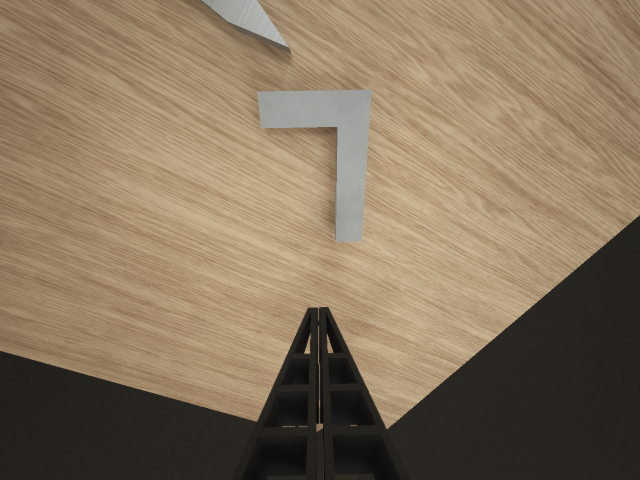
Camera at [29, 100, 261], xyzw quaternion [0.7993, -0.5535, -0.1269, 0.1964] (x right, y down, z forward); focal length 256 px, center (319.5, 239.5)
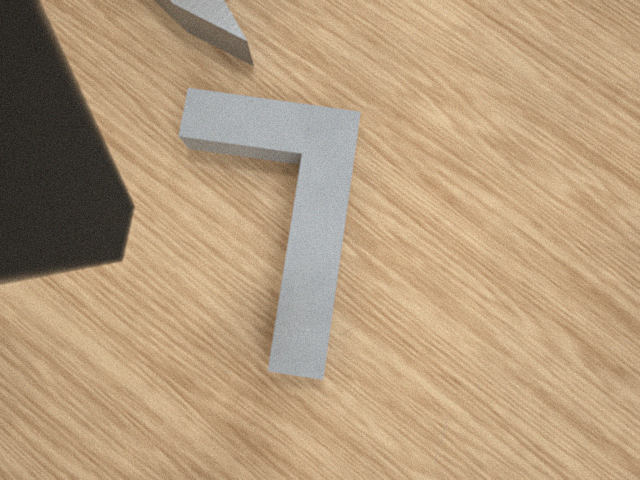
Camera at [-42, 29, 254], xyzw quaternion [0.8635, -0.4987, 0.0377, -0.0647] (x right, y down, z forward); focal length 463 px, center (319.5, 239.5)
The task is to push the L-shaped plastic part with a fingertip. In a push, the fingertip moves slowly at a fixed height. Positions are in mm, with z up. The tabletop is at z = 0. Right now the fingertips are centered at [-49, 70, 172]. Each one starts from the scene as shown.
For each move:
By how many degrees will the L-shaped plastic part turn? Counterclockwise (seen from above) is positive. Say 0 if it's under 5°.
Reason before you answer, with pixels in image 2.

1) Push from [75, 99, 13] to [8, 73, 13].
Center of mass: [293, 202]
Path: [316, 62] to [296, 186]
Looking along the push, its line passes 1 mm left of the center of mass.
That leaves almost no lever to turn it.
Answer: 0

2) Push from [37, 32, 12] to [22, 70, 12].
Center of mass: [293, 202]
Path: [389, 179] to [314, 168]
Looking along the push, its line passes 19 mm right of the center of mass.
Pushing on the right turns it counterclockwise.
Answer: 16

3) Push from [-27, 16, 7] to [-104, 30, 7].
Center of mass: [293, 202]
Path: [355, 297] to [257, 415]
Looking along the push, its line passes 58 mm left of the center of mass.
Pushing on the left turns it clockwise.
Answer: -14
